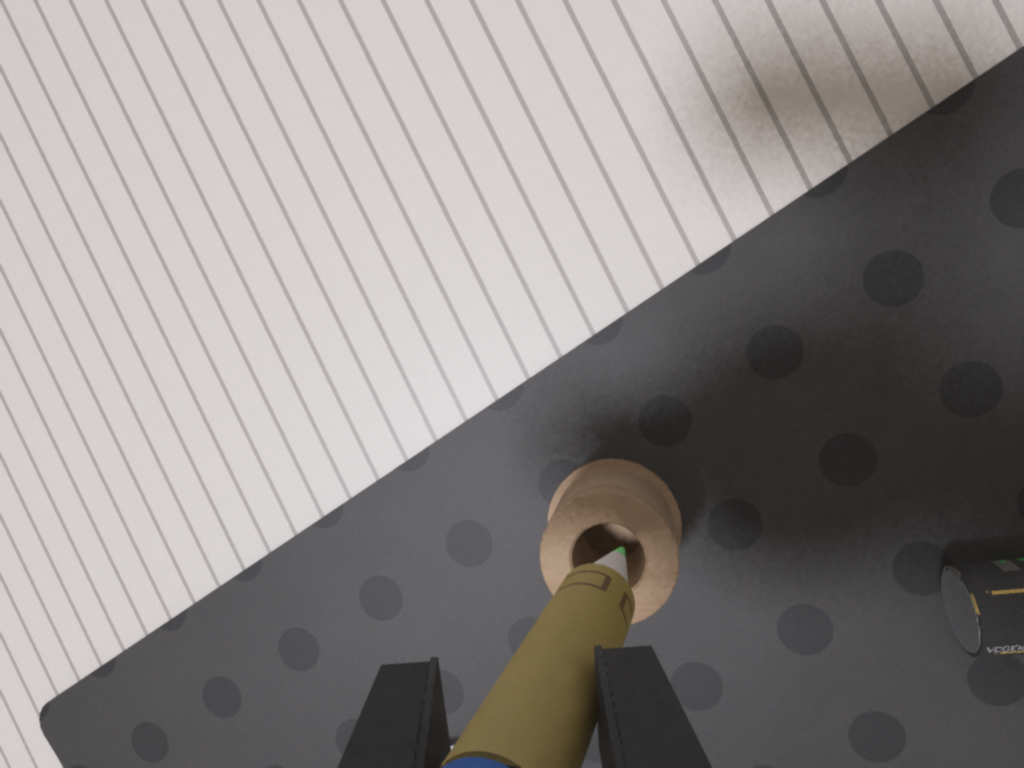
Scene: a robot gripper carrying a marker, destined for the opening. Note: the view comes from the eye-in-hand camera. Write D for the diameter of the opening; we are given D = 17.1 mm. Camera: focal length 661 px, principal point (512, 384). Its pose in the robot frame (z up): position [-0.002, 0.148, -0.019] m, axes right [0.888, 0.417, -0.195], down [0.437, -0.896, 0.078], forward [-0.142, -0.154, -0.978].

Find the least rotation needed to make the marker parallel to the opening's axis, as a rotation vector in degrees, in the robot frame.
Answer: [-4, 6, 0]
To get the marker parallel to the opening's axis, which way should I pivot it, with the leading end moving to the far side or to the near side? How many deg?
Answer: 2 degrees to the far side
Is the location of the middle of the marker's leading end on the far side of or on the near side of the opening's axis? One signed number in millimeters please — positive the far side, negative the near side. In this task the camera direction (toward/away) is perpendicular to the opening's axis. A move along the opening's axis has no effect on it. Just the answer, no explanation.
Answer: -5
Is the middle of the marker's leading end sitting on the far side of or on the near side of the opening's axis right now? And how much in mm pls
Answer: 5 mm to the near side
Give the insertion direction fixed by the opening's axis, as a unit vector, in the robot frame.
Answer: [0.00, 0.00, -1.00]
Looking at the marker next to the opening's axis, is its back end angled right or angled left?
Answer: Left
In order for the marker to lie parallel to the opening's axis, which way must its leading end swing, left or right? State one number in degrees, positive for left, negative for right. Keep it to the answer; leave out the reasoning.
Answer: 7
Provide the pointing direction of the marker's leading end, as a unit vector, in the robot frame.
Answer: [0.11, 0.07, -0.99]
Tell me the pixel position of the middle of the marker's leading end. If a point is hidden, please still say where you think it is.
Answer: (621, 550)
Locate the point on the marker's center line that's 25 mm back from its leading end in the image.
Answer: (599, 594)
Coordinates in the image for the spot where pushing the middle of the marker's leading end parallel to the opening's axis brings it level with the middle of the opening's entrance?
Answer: (622, 540)
